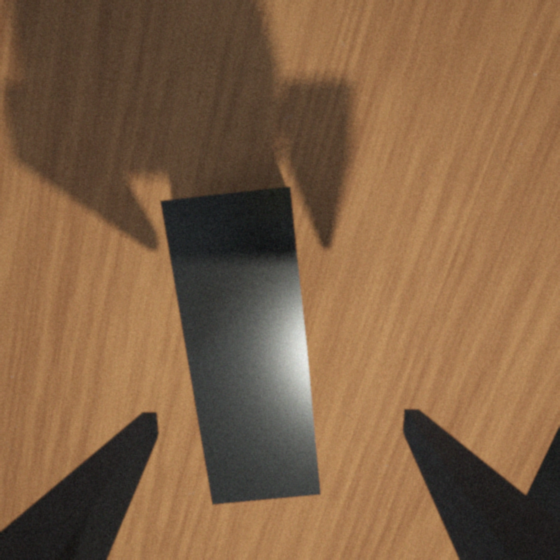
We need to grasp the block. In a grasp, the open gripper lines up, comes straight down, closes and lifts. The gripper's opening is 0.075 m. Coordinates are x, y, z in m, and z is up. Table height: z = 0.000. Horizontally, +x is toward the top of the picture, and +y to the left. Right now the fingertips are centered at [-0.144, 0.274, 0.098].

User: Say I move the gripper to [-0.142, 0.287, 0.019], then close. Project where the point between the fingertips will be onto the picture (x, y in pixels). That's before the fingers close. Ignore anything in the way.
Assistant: [252, 328]

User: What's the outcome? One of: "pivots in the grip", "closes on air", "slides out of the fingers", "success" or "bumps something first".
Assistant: success
